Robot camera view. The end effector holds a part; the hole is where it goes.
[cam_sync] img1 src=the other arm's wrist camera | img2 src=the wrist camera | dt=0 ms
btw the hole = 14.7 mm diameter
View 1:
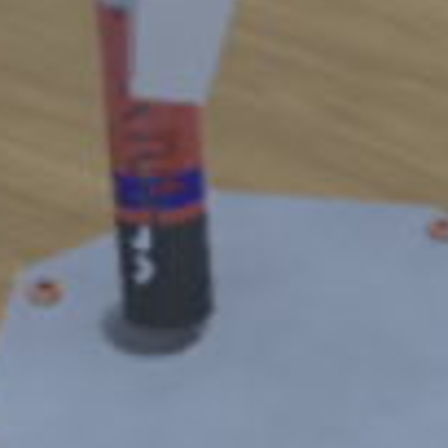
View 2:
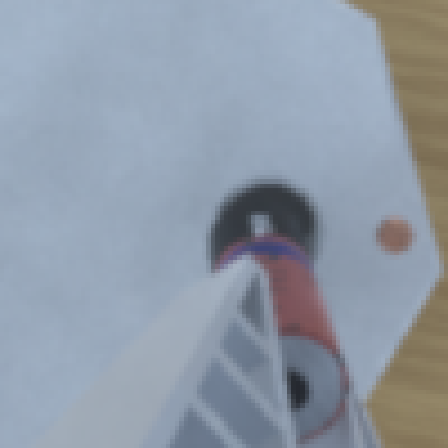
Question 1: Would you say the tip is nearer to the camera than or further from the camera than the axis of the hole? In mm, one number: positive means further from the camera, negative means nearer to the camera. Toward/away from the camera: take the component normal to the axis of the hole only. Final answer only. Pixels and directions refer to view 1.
0.4
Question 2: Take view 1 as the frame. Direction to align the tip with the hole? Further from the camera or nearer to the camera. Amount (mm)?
nearer, 0.4 mm
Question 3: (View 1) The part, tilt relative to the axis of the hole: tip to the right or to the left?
right
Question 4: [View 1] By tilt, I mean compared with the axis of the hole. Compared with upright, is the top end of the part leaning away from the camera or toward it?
away
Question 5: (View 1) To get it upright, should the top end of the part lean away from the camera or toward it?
toward
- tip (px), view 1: [169, 314]
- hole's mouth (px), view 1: [154, 324]
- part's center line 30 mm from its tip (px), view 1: [153, 128]
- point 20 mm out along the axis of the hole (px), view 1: [150, 216]
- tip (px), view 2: [254, 242]
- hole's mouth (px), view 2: [268, 231]
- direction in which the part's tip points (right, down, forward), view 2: [-0.08, -0.28, 0.96]
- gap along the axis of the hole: 1.7 mm
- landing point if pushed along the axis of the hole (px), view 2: [255, 240]
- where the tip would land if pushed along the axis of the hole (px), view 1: [169, 322]
